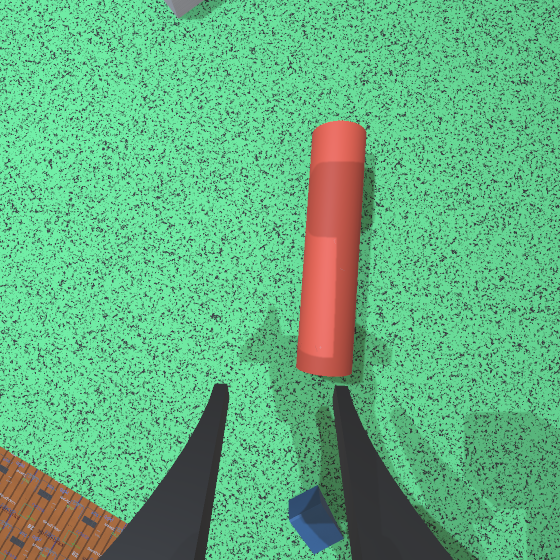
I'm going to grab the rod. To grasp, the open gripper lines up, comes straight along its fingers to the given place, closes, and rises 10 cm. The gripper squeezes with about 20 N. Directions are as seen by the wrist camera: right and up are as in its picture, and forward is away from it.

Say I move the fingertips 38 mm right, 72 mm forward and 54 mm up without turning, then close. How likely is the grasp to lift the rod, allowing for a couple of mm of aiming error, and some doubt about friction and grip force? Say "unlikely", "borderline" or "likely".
unlikely

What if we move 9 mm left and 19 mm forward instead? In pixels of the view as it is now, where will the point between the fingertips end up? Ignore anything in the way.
[263, 376]

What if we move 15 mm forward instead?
[280, 379]

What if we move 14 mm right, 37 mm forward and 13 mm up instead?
[305, 342]

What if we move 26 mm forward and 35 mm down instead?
[280, 440]
